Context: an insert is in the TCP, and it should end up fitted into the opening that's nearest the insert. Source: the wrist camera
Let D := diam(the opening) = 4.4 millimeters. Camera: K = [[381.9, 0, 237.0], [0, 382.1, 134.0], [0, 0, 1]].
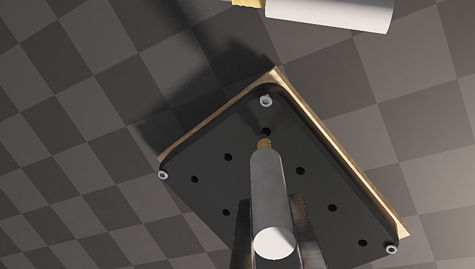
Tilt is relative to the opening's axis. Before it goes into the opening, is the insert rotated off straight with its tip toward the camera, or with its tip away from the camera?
It's rotated with its tip away from the camera.
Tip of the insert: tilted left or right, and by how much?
Left by 13°
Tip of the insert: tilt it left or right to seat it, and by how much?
Right by 13°
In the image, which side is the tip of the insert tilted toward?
Left
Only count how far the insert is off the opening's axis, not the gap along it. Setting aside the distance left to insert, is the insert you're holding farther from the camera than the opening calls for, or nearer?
Farther
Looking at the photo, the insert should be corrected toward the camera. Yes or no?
Yes
